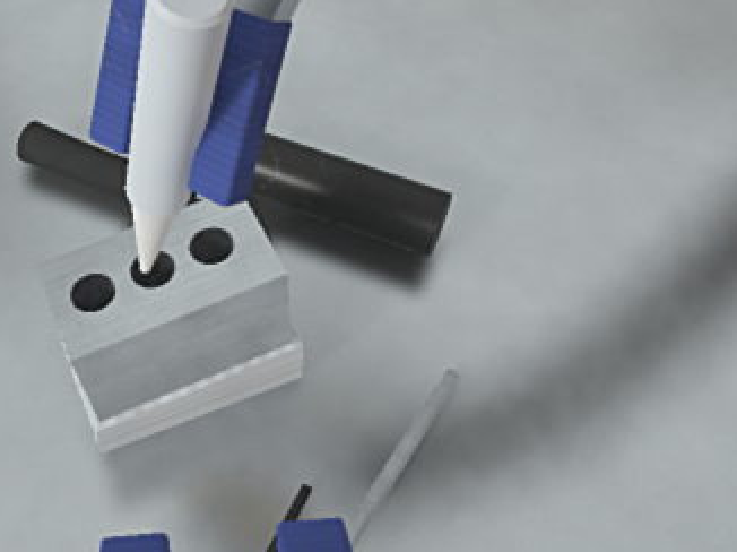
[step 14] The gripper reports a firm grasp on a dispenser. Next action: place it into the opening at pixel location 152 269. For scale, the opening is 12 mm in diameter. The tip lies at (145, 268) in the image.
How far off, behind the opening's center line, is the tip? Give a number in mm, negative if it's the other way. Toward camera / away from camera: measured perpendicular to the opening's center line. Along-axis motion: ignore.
-14.4
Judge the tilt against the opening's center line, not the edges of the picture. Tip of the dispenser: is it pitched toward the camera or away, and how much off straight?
Away, 10°
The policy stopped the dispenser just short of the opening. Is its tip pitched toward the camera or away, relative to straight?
Its tip is pitched away from the camera.
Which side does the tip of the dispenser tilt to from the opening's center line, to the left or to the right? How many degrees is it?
left, 12°
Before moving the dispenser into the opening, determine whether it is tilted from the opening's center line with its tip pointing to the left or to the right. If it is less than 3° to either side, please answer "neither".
left
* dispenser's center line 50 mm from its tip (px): (166, 142)
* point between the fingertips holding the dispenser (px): (164, 168)
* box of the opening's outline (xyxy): [130, 250, 175, 288]
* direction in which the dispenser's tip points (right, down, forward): [-0.14, 0.47, 0.87]
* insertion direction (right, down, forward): [0.11, 0.57, 0.82]
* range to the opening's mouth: 23.7 cm
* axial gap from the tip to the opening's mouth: 21.2 mm
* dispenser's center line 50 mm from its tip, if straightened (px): (100, 118)
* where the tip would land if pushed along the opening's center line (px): (159, 315)
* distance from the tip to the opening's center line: 14.5 mm
